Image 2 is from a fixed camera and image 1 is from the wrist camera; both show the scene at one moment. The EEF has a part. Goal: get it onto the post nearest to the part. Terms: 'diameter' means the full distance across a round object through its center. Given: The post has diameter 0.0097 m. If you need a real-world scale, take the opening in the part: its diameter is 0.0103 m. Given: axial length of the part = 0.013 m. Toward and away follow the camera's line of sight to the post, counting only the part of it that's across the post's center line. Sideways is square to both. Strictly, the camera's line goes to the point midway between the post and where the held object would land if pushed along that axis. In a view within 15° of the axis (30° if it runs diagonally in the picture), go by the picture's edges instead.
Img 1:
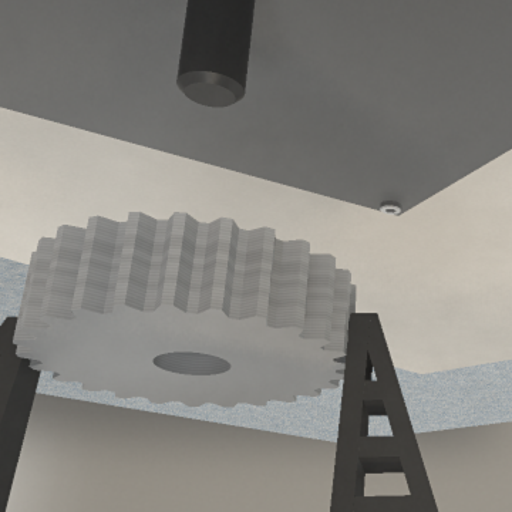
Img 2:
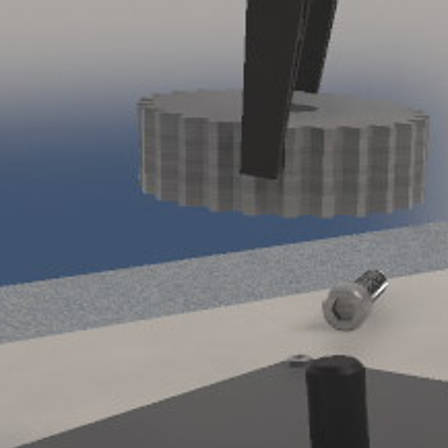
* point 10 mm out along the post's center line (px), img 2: (330, 300)
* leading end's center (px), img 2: (283, 190)
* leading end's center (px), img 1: (203, 282)
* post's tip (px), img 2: (334, 360)
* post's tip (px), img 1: (210, 95)
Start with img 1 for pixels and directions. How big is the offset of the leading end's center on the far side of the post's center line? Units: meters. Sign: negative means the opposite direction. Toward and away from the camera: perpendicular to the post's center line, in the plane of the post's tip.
+0.0058
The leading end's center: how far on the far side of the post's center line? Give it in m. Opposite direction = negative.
+0.0058
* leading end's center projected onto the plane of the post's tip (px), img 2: (296, 362)
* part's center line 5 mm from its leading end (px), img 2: (284, 157)
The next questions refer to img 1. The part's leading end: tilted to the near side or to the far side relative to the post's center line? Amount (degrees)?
far side, 5°
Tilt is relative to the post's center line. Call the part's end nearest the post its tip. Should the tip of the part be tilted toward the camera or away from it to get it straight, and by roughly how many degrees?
Toward the camera, 5°
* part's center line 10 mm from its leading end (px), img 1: (194, 346)
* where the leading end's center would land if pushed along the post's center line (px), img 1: (222, 115)
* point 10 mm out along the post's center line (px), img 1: (202, 155)
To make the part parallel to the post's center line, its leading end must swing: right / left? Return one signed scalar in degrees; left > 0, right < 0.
+1
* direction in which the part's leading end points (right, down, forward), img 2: [-0.06, 0.93, 0.36]
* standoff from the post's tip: 0.0276 m
